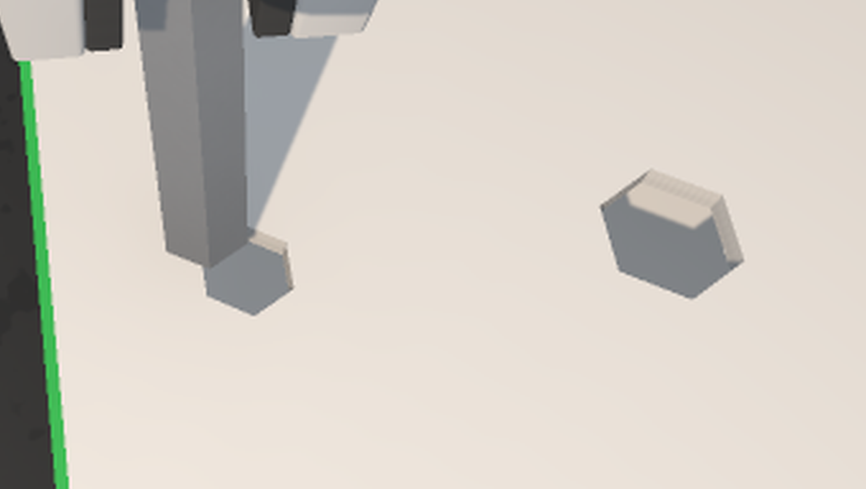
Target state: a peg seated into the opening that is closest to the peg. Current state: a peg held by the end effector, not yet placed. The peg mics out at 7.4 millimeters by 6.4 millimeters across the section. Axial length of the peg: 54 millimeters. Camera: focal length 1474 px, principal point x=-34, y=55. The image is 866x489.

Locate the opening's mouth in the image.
x=246, y=268

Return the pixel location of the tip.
x=203, y=226

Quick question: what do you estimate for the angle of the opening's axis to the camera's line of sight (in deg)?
22 degrees

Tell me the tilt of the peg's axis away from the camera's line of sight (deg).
26 degrees

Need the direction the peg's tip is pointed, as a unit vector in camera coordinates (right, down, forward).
[0.17, 0.54, 0.83]

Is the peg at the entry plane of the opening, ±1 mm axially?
Yes

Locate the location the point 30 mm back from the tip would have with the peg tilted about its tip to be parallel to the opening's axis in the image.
x=229, y=40

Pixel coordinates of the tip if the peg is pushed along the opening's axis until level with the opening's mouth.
x=203, y=229

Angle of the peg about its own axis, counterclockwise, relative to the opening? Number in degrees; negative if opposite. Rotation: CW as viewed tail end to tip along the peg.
-1

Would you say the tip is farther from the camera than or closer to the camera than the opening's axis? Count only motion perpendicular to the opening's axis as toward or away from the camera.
Farther

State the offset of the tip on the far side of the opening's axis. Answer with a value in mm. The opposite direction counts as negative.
2.6

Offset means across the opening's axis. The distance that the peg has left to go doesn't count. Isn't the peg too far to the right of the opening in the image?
No

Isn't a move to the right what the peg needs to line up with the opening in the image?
Yes

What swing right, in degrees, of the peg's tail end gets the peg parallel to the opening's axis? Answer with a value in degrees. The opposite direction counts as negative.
5

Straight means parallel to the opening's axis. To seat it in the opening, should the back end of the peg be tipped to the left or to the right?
right

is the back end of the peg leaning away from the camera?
yes

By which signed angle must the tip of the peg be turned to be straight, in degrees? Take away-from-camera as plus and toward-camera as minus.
+2°
